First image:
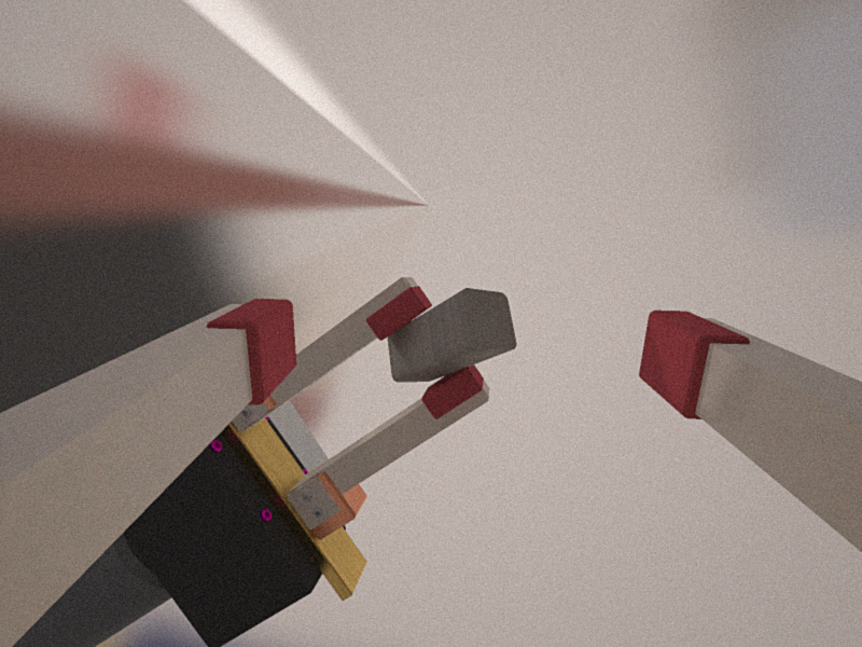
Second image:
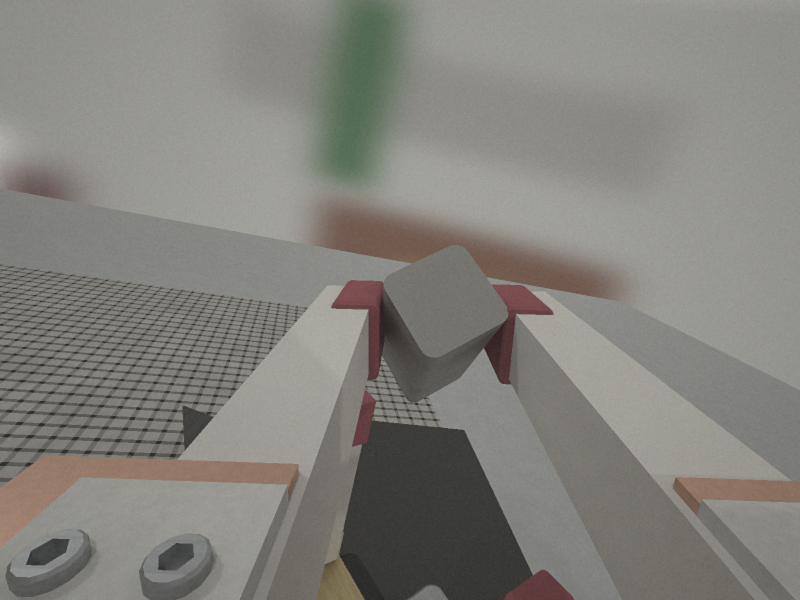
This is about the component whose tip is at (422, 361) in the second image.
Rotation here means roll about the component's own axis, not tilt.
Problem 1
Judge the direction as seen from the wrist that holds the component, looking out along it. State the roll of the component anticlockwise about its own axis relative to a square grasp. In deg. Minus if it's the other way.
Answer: 31
